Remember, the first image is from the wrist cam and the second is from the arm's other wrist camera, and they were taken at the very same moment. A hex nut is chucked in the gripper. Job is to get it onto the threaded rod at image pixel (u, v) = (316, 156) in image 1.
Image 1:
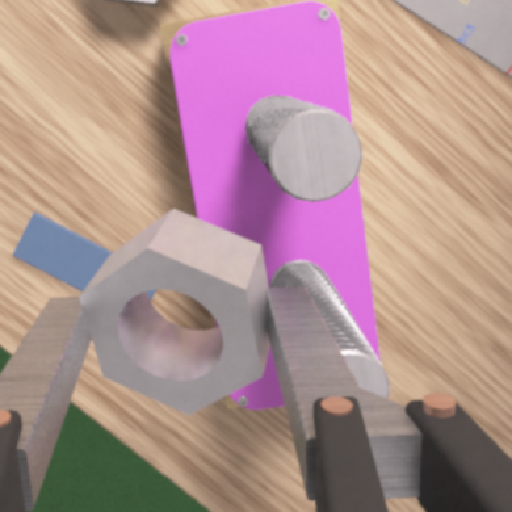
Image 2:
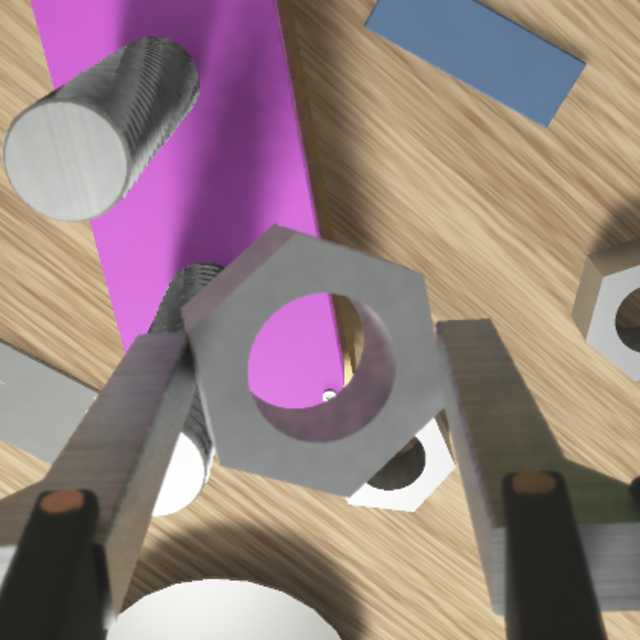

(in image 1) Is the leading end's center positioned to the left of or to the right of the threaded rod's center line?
left
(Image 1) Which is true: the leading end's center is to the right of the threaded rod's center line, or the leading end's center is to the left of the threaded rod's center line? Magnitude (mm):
left, 30.6 mm
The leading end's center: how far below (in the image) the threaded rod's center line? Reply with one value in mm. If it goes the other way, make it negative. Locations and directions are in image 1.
32.0
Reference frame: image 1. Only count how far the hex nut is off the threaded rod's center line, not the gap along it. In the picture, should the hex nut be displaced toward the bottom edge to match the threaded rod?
No
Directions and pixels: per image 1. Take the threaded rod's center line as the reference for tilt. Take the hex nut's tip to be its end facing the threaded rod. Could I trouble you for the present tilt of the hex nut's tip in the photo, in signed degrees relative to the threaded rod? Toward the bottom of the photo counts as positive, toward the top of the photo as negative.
-13°
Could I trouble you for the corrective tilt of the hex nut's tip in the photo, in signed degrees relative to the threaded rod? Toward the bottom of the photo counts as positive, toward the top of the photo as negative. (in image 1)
+13°
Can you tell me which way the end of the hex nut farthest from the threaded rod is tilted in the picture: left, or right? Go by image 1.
Left
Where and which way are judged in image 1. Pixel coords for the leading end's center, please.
(192, 289)
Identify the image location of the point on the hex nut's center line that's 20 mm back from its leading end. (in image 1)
(170, 335)
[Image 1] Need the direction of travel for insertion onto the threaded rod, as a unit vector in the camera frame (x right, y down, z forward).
[0.02, -0.23, 0.97]
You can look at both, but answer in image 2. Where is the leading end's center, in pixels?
(298, 342)
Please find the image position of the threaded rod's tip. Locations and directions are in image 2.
(149, 469)
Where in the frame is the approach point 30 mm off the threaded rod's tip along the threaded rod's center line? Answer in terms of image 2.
(115, 568)
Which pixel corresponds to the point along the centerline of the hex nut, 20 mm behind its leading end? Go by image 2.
(323, 368)
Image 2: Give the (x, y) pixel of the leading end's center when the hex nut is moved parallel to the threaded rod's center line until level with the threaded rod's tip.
(300, 324)
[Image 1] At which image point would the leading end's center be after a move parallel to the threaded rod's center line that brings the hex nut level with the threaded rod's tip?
(192, 279)
